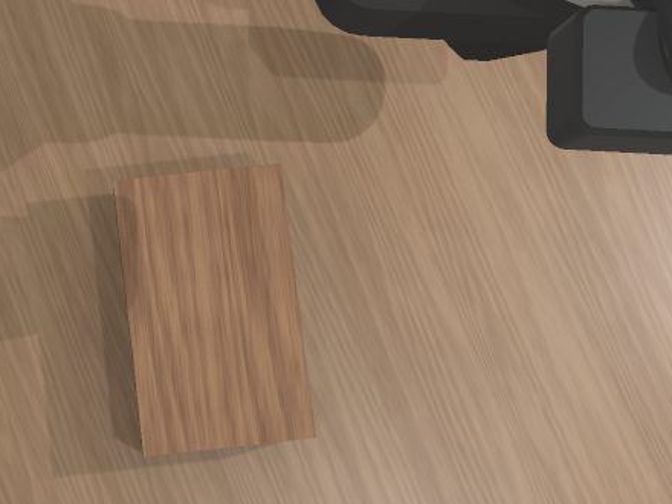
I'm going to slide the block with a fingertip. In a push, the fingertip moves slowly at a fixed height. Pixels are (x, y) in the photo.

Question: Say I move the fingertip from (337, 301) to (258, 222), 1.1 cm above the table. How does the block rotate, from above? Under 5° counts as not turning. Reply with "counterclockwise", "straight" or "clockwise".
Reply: counterclockwise
